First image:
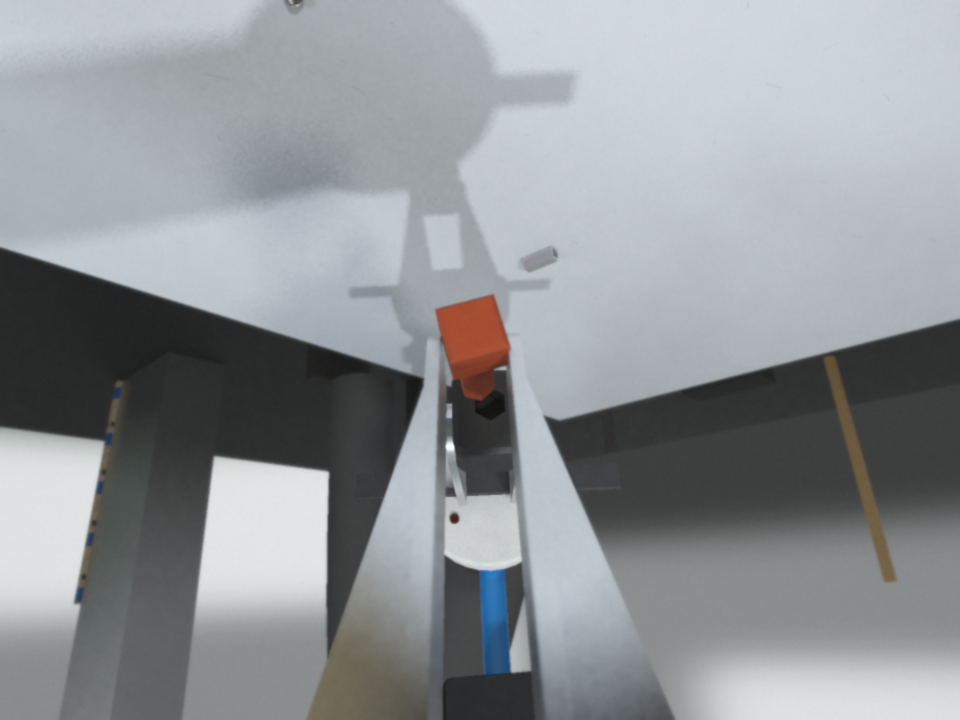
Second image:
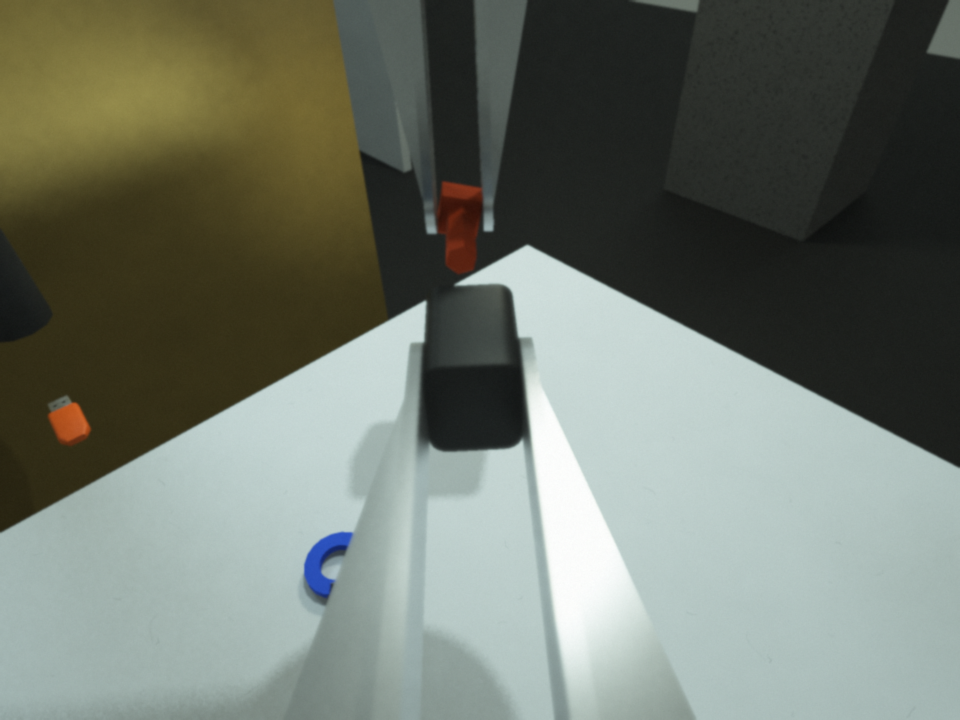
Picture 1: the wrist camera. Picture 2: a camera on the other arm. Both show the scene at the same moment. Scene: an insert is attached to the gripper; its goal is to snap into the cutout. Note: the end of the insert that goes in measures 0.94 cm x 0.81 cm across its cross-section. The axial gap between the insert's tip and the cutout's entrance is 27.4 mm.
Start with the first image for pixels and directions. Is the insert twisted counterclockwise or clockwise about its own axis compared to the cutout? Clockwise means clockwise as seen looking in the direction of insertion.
Counterclockwise
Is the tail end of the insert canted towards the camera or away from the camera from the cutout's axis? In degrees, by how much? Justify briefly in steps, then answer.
Tip at (477, 385)
30 mm back along its center line: (473, 339)
If it were straight, that would be at (474, 340)
The difference has a component of 1.1 px away from the camera
At about 4.17 px/mm, that's 1.1 / 4.17 = 0.3 mm
Its tail end leans asin(0.3 / 30) = 1° that way, so its tip points towards the camera
So: Away, 1°
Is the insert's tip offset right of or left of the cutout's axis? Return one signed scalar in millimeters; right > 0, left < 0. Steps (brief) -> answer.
Tip at (477, 385), cutout at (489, 403)
Gap along the axis ≈ 27.4 mm
Pushed straight in, it lands at (479, 414)
Its miss has a component of 10.9 px left
Scale that way ≈ 3.22 px/mm
Offset = 10.9 / 3.22 = 3.4 mm
So: -3.4
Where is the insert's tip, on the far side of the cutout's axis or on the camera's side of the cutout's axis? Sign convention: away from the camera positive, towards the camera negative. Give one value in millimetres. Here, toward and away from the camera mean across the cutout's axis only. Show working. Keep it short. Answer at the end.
The first image: tip at (477, 385), cutout at (489, 403)
The second image: tip at (461, 261), cutout at (476, 330)
Let g be the gap along the axis, d the offset away from the first image's camera, and s the offset to the right in the first image
s ≈ -3.4 mm
In the first image it looks 4.9 mm out along the axis: 0.3 g + 0.95 d + 0.03 s = 4.9
In the second image it looks 20.0 mm out along the axis: 0.63 g - 0.77 d + 0.01 s = 20.0
Solving: g = 27.6 mm, d = -3.4 mm
So: -3.4
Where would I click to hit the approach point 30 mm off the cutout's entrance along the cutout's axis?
(489, 369)
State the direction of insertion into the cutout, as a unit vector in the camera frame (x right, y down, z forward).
[0.02, 0.37, 0.93]
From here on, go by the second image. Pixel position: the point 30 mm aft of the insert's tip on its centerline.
(459, 211)
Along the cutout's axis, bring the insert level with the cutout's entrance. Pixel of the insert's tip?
(462, 321)
